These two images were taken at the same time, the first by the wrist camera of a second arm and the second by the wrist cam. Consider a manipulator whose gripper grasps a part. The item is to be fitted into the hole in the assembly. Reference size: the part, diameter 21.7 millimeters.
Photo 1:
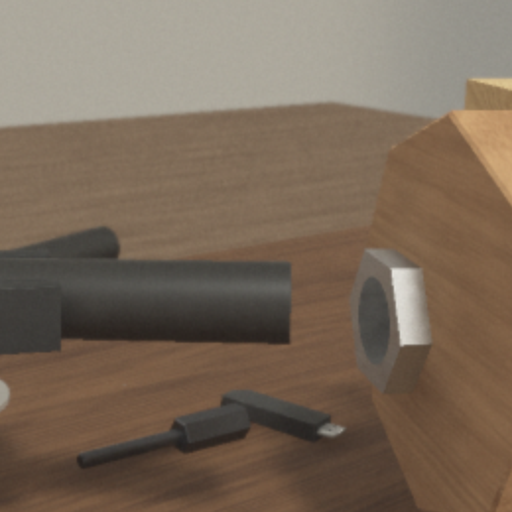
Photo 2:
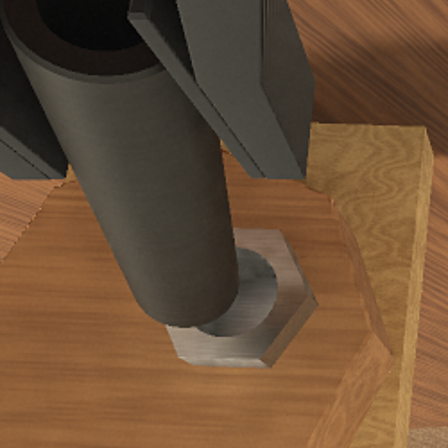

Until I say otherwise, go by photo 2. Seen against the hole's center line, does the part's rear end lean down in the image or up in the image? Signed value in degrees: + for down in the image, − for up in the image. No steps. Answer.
-2
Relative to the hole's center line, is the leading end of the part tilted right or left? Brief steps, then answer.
Leading end at (186, 280)
50 mm back along its center line: (153, 172)
If it were straight, that would be at (55, 174)
The difference has a component of 90.0 px right
At about 6.12 px/mm, that's 90.0 / 6.12 = 14.7 mm
Its rear end leans asin(14.7 / 50) = 17° that way, so its leading end points left
So: left
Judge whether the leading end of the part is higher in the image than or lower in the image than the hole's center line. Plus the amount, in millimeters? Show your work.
Leading end at (186, 280), hole at (229, 291)
Gap along the axis ≈ 23.2 mm
Pushed straight in, it lands at (227, 313)
Its miss has a component of 21.7 px down in the image
Scale that way ≈ 3.89 px/mm
Offset = 21.7 / 3.89 = 5.6 mm
So: lower, 5.6 mm
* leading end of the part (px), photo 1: (290, 302)
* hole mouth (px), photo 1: (373, 320)
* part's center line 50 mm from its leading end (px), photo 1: (102, 299)
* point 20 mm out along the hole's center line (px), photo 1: (301, 323)
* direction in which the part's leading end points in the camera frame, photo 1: [0.99, 0.01, -0.11]
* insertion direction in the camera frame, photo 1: [0.98, -0.01, 0.18]
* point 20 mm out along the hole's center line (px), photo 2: (196, 262)
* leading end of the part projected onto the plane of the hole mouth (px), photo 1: (374, 300)
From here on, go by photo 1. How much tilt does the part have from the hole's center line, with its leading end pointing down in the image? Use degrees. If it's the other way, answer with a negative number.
3
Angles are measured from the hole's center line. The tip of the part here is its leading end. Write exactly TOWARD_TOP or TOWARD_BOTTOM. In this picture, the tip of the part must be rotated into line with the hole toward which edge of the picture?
TOWARD_TOP
